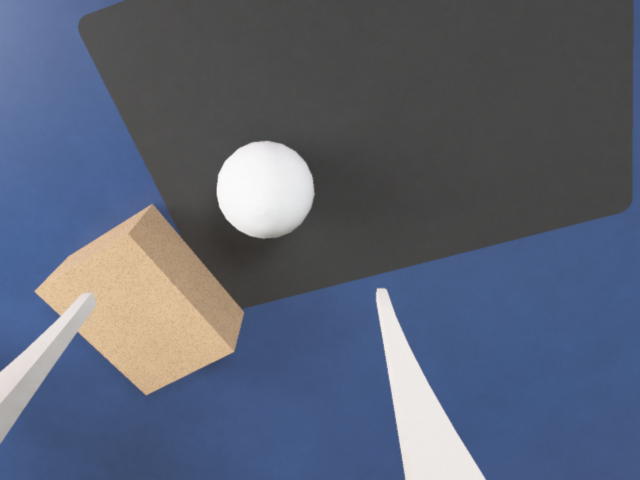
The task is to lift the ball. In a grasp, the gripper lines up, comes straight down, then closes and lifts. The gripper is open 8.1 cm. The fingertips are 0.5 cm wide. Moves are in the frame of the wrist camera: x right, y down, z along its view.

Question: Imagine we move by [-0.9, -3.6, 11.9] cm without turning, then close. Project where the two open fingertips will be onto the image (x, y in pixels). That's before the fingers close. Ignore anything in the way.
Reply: [185, 204] and [333, 201]

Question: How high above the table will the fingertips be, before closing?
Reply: 4.9 cm

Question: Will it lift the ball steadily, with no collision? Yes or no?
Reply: No

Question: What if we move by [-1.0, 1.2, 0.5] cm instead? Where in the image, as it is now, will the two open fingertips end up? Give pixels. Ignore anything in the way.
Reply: [67, 336] and [339, 332]

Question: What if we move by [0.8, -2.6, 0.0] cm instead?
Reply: [122, 207] and [404, 202]

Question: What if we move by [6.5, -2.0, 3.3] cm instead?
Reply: [320, 229] and [547, 225]

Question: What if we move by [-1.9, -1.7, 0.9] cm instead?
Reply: [45, 237] and [309, 233]
